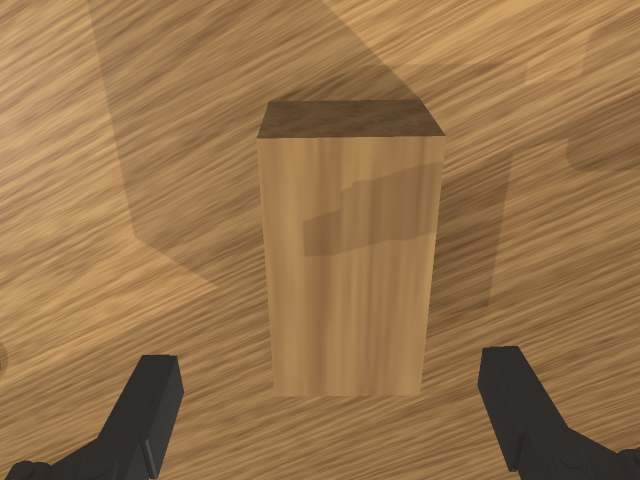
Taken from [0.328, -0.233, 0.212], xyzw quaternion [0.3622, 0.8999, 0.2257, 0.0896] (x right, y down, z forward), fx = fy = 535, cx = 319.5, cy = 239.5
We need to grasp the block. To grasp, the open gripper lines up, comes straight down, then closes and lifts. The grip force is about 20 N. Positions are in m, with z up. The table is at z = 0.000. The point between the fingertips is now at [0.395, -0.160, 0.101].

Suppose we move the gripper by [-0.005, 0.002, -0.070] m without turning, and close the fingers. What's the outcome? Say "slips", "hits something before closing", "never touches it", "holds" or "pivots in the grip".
holds
